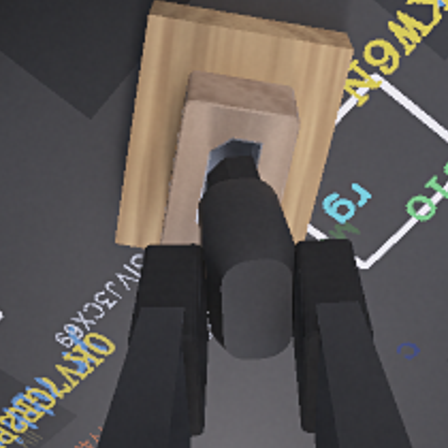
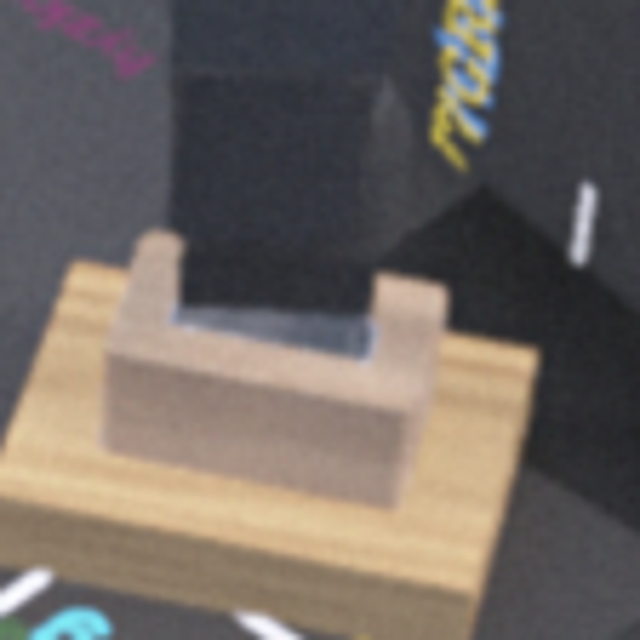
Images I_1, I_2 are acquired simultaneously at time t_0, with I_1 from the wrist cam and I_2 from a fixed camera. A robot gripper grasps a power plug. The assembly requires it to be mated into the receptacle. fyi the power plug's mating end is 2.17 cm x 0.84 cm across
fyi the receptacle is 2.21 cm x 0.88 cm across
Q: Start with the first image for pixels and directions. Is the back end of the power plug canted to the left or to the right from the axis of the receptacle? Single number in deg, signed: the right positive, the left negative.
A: 8
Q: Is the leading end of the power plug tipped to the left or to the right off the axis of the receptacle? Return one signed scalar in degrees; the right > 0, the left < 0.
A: -8
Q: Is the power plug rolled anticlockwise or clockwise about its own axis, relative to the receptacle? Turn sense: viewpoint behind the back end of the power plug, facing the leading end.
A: Anticlockwise
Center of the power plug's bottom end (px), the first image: [230, 207]
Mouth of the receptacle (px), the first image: [226, 190]
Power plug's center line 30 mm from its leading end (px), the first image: [256, 305]
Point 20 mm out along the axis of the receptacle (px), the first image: [225, 249]
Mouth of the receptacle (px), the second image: [276, 317]
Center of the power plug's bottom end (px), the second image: [274, 285]
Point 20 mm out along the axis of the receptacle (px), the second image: [290, 178]
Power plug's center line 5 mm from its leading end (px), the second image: [277, 255]
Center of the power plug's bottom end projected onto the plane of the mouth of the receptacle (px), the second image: [270, 321]
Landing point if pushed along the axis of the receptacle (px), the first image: [231, 193]
